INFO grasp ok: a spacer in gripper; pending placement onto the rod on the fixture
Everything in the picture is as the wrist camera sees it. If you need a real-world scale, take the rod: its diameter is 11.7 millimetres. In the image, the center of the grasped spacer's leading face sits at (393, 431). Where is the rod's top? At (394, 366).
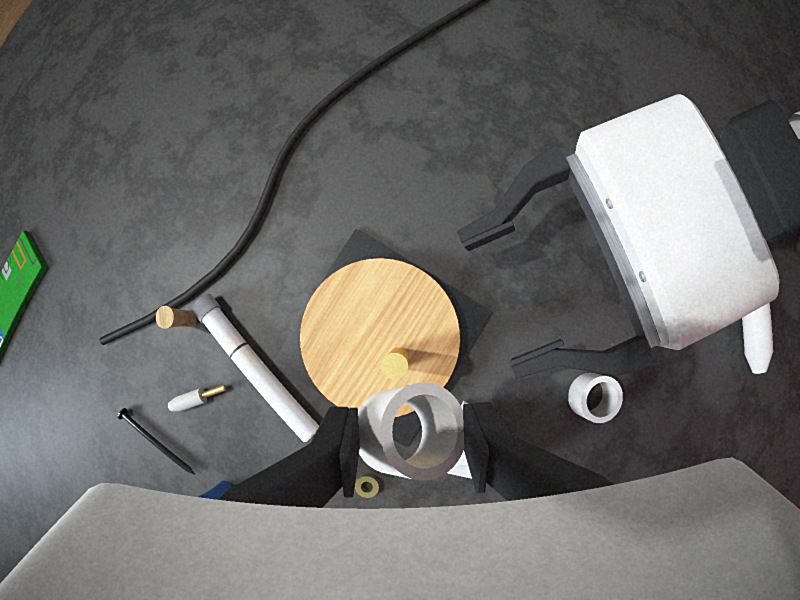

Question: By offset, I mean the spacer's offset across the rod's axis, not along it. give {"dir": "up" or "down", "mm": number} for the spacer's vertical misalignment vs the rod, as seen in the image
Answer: {"dir": "down", "mm": 17.4}
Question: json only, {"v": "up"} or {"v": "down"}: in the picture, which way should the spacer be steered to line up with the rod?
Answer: {"v": "up"}
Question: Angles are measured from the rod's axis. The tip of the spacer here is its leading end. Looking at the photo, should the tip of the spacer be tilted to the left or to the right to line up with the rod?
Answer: To the right.
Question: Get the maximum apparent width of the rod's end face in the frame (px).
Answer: 27 px
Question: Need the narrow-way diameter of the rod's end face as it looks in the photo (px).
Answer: 27 px
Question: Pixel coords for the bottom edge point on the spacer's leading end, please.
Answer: (398, 473)
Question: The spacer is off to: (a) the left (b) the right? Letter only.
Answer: b
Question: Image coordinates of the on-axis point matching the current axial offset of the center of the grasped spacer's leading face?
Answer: (389, 379)
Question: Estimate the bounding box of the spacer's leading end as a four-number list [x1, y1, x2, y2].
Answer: [353, 389, 431, 473]
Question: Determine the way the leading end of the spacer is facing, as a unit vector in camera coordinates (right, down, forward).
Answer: [-0.44, 0.28, 0.85]
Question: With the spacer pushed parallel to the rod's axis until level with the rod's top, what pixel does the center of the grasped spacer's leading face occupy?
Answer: (398, 405)
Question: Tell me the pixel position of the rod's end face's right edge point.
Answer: (408, 366)
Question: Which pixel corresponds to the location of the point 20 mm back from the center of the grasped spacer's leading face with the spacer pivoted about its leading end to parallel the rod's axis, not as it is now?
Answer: (391, 449)
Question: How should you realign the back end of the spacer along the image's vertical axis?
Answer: Tilt it down
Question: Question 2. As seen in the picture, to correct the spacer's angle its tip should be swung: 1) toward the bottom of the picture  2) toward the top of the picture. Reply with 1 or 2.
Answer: 2
